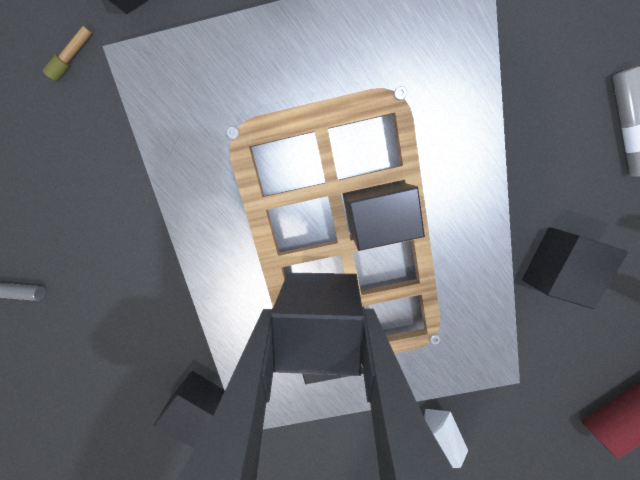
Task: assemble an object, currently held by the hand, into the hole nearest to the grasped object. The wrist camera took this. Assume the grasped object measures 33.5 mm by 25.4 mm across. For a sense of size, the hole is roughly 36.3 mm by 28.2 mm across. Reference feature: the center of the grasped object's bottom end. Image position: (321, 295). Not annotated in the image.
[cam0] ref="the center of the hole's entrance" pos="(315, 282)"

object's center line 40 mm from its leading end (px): (316, 344)
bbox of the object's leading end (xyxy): [289, 273, 354, 317]
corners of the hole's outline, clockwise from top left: (281, 267), (340, 255), (349, 297), (292, 309)
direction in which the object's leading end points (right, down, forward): [0.06, -0.27, 0.96]
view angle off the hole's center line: 23 degrees
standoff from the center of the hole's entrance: 31.9 mm
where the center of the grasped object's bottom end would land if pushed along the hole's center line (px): (321, 272)
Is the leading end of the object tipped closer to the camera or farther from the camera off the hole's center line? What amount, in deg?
closer, 1 degree
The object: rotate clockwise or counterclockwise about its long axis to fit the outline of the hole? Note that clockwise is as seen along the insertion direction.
counterclockwise
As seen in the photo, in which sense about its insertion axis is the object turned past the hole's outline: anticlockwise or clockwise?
clockwise
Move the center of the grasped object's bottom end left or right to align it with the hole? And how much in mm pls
left, 3.3 mm
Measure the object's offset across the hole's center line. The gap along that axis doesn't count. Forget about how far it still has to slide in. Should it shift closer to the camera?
No
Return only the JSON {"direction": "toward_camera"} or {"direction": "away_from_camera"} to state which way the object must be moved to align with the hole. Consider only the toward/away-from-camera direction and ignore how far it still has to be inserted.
{"direction": "away_from_camera"}
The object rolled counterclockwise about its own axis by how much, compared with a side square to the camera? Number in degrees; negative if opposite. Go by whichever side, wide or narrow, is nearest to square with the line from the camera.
5
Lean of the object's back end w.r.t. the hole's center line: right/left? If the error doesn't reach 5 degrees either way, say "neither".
neither
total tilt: 4 degrees
